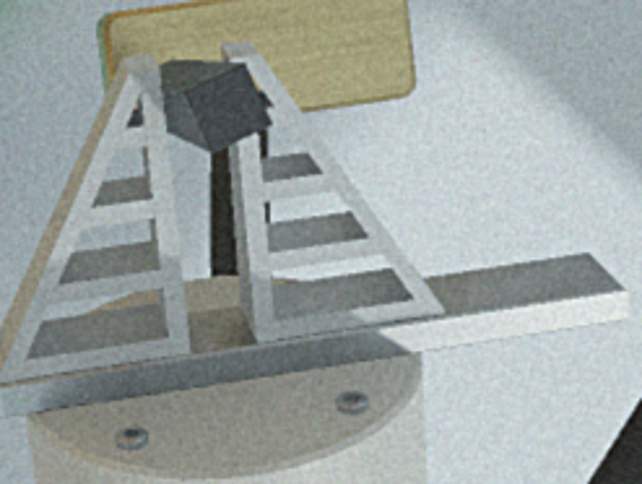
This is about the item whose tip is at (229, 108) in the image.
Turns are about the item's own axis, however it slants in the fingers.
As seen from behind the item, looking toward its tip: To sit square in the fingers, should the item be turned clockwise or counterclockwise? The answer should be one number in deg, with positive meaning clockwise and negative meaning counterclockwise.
-17.2
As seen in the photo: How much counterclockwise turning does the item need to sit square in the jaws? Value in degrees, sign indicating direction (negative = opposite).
-17.2
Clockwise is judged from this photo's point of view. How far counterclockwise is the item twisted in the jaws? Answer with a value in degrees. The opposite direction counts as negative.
17.2
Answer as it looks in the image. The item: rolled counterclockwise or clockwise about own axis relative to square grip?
counterclockwise
